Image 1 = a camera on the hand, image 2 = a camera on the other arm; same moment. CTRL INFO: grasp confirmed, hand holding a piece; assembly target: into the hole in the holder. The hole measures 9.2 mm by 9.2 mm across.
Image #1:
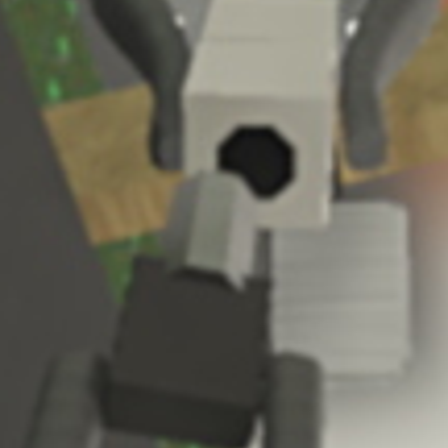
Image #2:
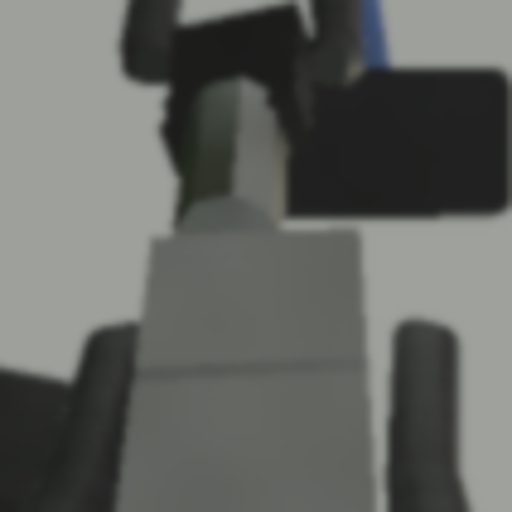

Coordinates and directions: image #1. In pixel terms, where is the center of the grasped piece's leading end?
(213,207)
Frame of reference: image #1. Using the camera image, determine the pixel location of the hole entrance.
(256,162)
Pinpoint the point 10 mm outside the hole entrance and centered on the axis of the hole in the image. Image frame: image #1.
(249,199)
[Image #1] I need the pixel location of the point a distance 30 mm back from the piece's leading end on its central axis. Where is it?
(188,367)
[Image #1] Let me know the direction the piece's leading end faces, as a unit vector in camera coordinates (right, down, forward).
[-0.04, -0.56, 0.83]
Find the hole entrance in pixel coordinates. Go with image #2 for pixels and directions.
(263,317)
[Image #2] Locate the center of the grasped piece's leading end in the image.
(227,238)
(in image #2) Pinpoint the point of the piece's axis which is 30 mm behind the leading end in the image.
(241,70)
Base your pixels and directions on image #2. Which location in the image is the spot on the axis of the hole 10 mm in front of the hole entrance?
(265,253)
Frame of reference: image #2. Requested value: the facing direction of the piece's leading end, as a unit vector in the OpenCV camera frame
[0.07, 0.62, -0.78]
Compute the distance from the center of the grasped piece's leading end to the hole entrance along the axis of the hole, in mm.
14.5 mm
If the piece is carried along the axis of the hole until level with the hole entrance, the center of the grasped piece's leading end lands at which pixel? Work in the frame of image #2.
(221,330)
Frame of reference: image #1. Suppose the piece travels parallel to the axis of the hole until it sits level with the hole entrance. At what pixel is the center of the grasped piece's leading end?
(225,153)
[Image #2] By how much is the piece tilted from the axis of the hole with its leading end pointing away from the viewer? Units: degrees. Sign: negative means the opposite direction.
3
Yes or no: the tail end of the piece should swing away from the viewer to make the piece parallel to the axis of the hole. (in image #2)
Yes
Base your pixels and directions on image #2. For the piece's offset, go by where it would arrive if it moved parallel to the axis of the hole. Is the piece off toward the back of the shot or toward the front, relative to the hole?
Toward the back
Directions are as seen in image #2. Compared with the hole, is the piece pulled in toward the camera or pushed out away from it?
Pushed out
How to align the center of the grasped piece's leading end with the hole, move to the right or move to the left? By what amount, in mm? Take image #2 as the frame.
Right, 3.3 mm
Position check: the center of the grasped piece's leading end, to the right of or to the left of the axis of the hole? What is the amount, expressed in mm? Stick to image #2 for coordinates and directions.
Left, 3.3 mm
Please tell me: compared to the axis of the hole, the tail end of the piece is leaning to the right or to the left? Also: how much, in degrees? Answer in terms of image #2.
Right, 1°
